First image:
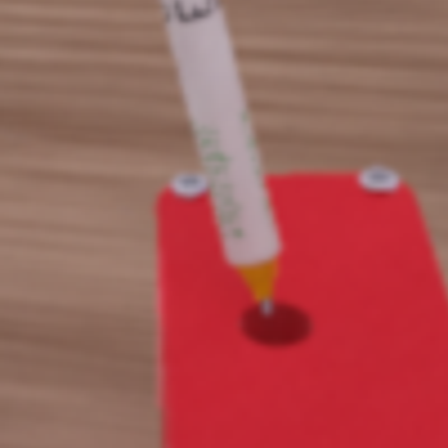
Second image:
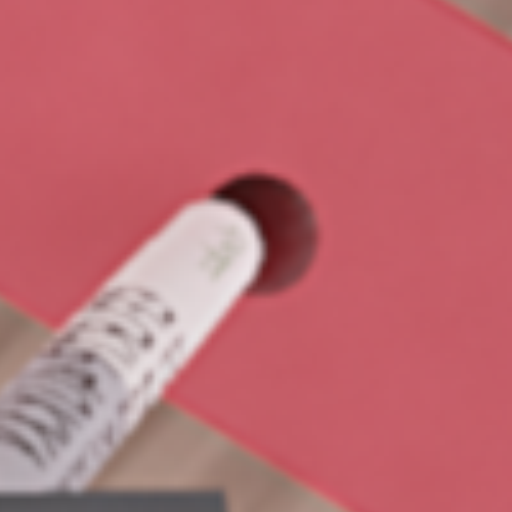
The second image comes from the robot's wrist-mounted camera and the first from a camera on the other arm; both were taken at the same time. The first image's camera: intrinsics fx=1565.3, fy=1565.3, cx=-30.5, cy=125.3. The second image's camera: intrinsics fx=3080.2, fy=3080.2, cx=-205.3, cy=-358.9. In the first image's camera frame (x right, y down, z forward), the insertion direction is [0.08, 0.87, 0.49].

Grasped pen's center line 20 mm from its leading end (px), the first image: [234, 178]

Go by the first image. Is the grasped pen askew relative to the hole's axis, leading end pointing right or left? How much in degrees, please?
Right, 14 degrees

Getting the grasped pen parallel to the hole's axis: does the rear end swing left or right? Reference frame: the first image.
Right
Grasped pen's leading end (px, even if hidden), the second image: [230, 228]

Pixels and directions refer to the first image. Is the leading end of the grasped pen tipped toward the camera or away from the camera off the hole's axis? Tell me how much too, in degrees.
Toward, 10 degrees
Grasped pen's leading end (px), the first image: [268, 311]
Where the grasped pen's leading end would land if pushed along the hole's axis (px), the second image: [229, 228]
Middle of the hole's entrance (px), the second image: [257, 234]
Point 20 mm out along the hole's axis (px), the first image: [278, 198]
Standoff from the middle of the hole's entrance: 0 mm
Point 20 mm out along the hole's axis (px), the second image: [295, 260]
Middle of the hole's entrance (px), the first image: [275, 324]
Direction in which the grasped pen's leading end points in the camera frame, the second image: [0.29, 0.01, 0.96]
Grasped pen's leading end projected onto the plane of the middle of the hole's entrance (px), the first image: [268, 314]

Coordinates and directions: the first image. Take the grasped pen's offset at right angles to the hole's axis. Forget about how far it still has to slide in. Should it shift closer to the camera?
Yes

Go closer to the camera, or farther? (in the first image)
Closer.
